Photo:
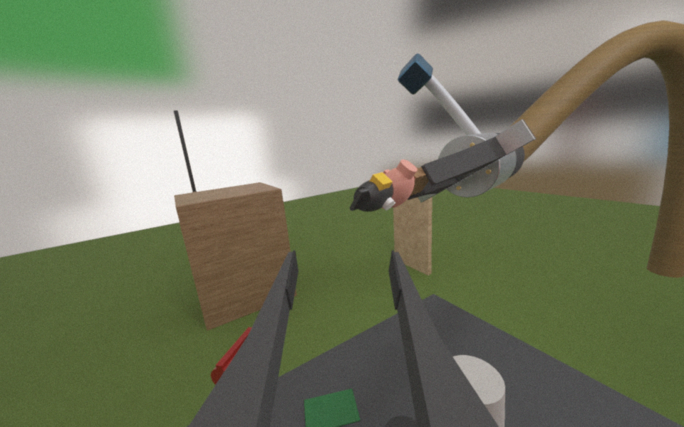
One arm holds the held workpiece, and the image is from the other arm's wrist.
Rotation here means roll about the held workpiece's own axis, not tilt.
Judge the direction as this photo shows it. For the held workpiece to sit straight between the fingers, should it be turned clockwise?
Yes
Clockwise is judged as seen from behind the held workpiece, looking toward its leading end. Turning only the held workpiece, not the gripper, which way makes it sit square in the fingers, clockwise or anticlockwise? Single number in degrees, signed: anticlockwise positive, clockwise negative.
21
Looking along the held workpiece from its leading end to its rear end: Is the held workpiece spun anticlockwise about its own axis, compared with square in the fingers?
Yes
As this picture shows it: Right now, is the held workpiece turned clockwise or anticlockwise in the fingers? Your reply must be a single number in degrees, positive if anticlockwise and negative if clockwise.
21
